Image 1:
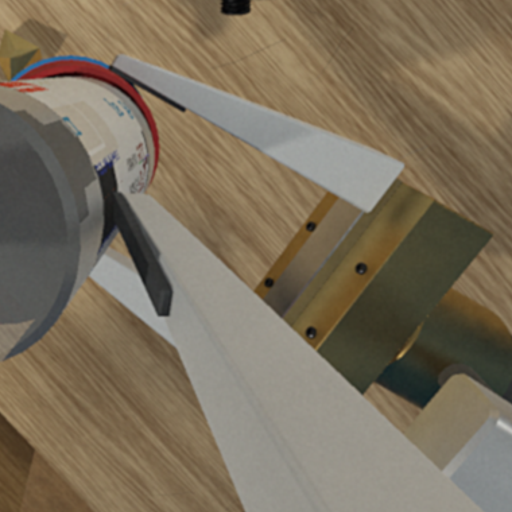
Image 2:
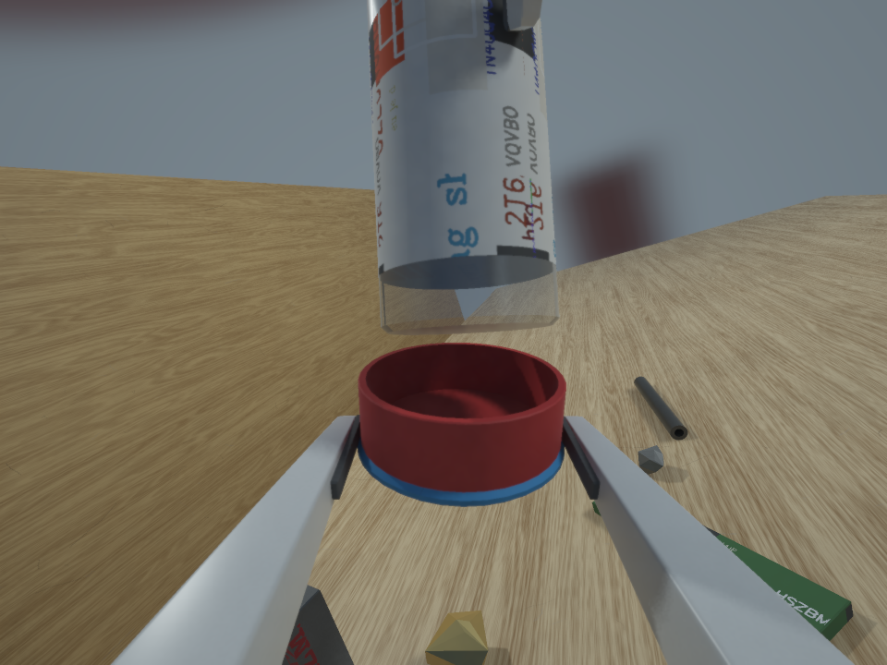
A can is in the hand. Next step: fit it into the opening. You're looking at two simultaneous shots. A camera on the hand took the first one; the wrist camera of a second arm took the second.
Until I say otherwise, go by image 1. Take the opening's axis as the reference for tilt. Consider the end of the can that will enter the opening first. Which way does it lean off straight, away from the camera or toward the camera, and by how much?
Away from the camera, 12°
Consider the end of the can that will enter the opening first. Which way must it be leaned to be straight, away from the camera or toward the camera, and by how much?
Toward the camera, 12°
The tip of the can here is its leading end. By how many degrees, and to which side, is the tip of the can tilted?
15° to the right
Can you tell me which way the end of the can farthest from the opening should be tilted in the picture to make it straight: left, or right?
Right
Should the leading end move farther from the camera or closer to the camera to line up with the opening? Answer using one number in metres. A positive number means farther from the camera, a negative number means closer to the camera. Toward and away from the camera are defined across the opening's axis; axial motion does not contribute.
0.0028
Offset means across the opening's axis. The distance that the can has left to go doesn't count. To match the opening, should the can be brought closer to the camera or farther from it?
Farther
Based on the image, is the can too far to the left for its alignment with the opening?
No
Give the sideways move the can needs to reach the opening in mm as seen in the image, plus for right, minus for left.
-0.9 mm
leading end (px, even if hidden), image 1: (76, 151)
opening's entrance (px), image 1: (73, 148)
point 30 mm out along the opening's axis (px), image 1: (79, 169)
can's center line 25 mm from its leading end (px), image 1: (59, 160)
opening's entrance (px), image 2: (461, 373)
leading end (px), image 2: (469, 329)
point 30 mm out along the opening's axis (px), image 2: (463, 287)
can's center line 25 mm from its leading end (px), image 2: (465, 256)
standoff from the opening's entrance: 0.0152 m
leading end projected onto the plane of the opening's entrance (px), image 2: (468, 371)
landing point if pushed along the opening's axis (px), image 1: (73, 141)
